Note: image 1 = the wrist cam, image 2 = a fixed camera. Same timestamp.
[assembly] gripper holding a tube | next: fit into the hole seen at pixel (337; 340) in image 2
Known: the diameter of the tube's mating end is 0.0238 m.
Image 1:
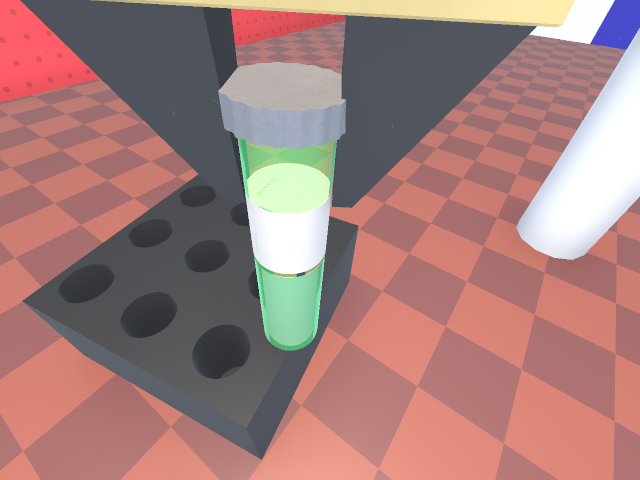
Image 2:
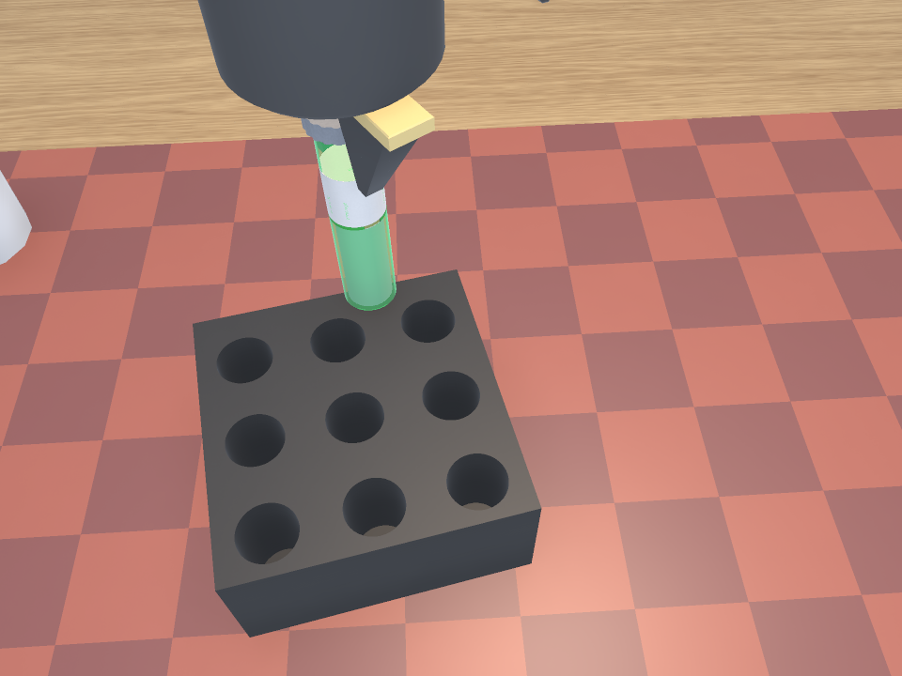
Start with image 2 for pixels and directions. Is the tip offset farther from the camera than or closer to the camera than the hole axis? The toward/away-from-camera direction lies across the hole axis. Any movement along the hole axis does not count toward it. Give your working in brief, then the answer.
Image 2: tip at x=370, y=291, hole at x=337, y=340
Image 1: tip at x=291, y=326, hole at x=271, y=281
Let g be the gap along the axis, d the offset away from image 2's camera, and s the offset to the right in image 2
s ≈ 18.2 mm
In image 2 it looks 18.5 mm out along the axis: 0.61 g + 0.79 d - 0.03 s = 18.5
In image 1 it looks -21.4 mm out along the axis: 0.62 g - 0.5 d - 0.61 s = -21.4
Solving: g = 1.7 mm, d = 22.8 mm
Final answer: farther

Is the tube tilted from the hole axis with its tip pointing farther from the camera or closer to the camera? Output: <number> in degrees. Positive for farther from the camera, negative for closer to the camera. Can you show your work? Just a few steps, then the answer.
If it were straight, the tube would be seen about 40° from end-on
It's seen about 42° from end-on
Its upper end leans 42 - 40 = 2° farther from the camera, so its tip points closer to the camera
Final answer: -2

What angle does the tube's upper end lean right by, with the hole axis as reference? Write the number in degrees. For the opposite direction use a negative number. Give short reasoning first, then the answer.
Tip at x=370, y=291
50 mm back along its center line: x=357, y=211
If it were straight, that would be at x=359, y=213
The difference has a component of 0.9 px left
At about 2.45 px/mm, that's 0.9 / 2.45 = 0.4 mm
Its upper end leans asin(0.4 / 50) = 0° that way
Final answer: 0
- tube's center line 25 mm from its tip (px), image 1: x=290, y=294
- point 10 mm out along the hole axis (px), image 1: x=269, y=268
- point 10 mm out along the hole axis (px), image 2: x=334, y=326
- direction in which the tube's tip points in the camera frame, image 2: [0.03, 0.61, 0.79]
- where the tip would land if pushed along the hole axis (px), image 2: x=371, y=294
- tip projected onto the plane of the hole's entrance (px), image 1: x=291, y=328
